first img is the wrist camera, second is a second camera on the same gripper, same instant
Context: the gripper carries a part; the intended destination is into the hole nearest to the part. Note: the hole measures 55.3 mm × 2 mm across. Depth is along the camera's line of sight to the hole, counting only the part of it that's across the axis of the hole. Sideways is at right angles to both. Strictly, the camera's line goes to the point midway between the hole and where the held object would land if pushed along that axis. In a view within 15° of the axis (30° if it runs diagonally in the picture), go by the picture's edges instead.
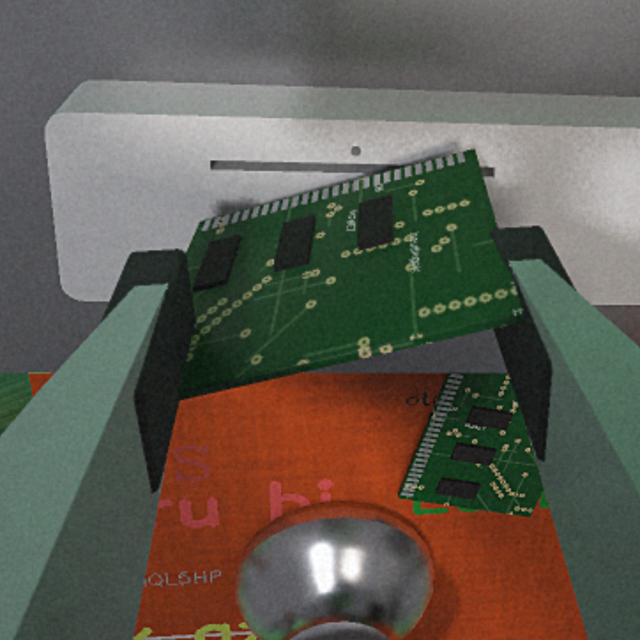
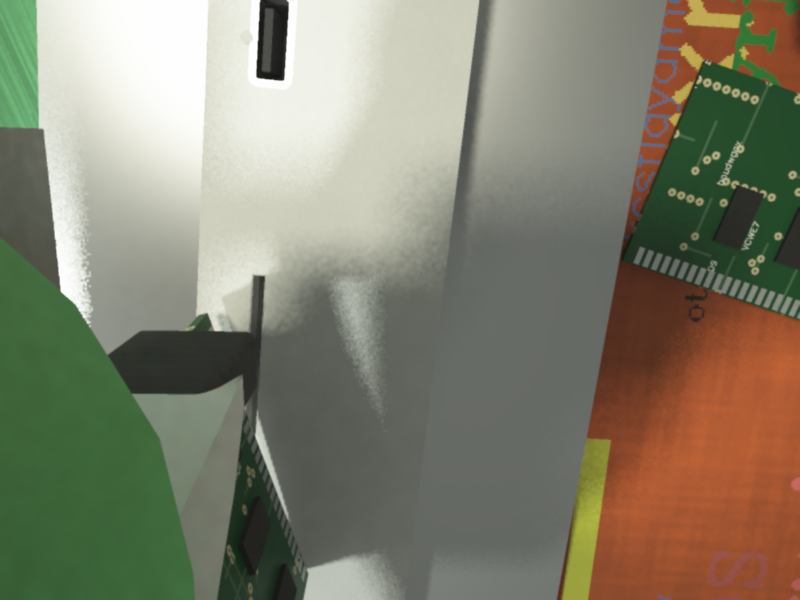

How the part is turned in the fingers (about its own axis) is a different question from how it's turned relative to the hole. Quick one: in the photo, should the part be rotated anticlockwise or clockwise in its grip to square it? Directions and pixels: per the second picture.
It should be rotated clockwise in its grip.
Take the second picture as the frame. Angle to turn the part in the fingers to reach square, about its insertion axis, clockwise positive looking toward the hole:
+16°
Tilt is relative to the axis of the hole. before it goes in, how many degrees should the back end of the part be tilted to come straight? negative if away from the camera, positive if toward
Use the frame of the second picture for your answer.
+5°
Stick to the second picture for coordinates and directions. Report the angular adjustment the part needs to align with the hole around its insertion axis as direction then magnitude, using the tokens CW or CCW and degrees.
CW 21
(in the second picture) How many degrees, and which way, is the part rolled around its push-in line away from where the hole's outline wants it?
21° counterclockwise.
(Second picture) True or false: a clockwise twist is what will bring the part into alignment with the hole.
True
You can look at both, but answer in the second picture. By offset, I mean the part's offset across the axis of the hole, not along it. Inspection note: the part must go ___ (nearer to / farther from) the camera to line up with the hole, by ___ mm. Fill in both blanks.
Nearer to, 2.8 mm
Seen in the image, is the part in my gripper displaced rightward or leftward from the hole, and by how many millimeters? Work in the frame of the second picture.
Rightward, 3.5 mm
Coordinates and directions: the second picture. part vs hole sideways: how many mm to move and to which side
3.5 mm, left
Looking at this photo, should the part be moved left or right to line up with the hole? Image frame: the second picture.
It should be moved left.
